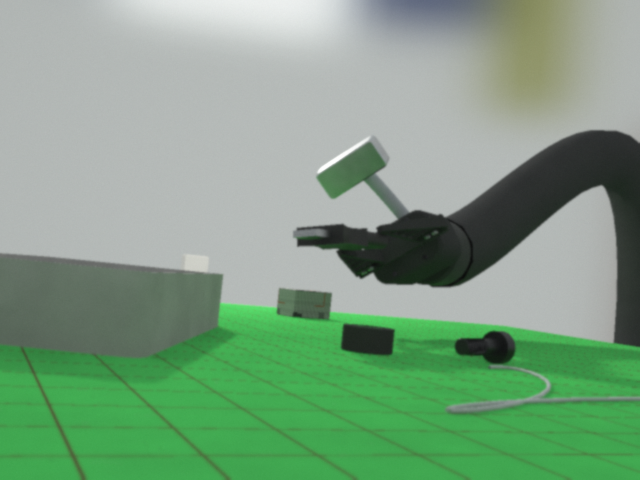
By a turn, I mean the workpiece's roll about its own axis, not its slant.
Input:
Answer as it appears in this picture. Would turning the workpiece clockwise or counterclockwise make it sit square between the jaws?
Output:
Counterclockwise

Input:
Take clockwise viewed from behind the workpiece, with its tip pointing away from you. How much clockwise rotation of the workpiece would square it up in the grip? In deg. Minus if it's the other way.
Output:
+24

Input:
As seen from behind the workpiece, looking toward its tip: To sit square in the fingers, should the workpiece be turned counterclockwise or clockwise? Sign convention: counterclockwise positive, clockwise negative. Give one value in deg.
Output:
-24

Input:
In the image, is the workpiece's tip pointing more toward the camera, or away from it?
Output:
Toward
